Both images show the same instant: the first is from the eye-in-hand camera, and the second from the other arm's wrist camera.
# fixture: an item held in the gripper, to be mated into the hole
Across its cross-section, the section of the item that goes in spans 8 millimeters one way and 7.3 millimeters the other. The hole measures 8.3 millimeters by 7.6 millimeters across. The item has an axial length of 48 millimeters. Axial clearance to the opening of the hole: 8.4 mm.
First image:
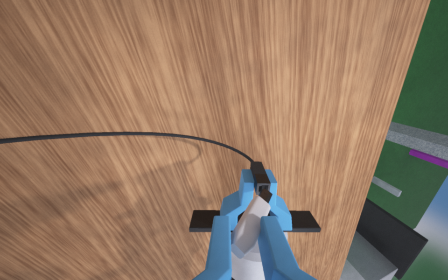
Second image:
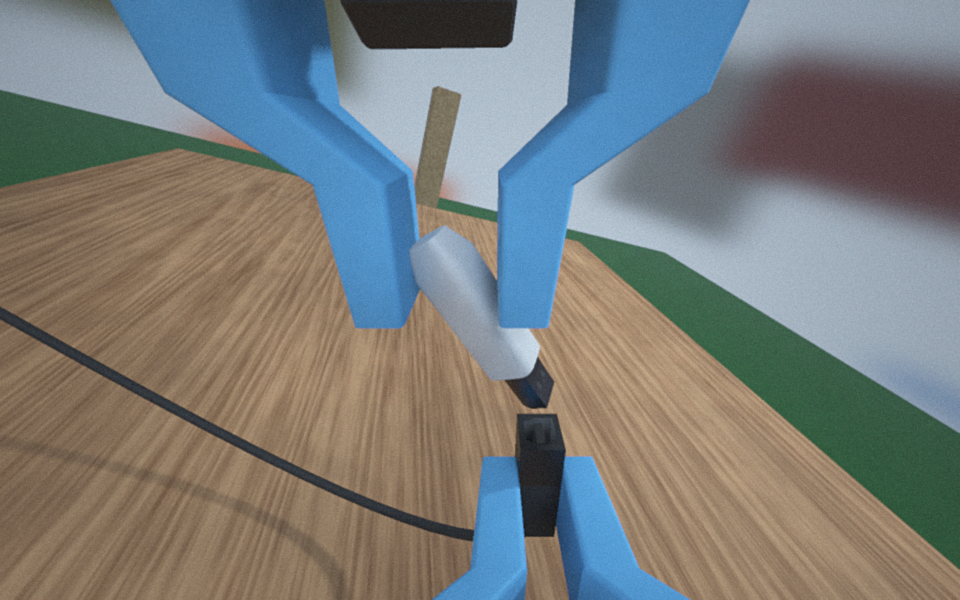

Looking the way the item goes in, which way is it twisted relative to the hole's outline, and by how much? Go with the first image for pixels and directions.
Clockwise, 25.3°

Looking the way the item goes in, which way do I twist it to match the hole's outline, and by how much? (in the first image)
Counterclockwise, 25.3°

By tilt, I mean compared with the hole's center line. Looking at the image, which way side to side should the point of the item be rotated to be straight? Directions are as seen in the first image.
Left

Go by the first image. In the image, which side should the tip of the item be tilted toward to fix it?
Left

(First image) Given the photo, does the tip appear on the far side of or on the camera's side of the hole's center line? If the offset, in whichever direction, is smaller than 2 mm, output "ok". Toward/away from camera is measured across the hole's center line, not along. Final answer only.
camera's side

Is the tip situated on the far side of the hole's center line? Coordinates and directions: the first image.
no

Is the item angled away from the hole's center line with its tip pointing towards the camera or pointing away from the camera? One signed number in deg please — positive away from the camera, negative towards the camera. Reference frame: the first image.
11.8

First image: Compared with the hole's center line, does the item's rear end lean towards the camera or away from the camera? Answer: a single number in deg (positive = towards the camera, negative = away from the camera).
11.8

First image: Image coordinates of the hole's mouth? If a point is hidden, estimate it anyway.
(263, 189)

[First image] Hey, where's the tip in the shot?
(265, 193)

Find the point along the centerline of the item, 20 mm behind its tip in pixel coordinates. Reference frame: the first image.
(256, 212)

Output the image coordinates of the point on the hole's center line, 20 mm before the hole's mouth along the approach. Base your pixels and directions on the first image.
(270, 209)

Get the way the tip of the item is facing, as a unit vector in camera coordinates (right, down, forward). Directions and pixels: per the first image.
[0.51, -0.30, 0.81]

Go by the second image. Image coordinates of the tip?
(538, 396)

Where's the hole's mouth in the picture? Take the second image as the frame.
(539, 430)

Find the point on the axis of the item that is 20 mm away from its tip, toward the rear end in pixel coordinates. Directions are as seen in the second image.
(498, 338)

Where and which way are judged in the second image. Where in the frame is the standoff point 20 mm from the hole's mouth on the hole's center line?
(545, 366)

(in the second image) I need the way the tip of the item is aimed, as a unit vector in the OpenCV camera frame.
[0.52, 0.77, 0.36]

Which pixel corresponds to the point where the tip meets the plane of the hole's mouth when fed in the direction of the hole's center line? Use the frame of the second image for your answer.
(536, 421)

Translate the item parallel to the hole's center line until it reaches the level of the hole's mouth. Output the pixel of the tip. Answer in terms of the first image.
(263, 186)

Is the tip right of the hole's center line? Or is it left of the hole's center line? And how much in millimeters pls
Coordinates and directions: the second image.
1.0 mm left

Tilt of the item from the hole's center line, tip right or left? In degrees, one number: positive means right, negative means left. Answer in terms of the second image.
30.6

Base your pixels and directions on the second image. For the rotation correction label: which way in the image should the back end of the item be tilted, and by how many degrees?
Right, 30.6°
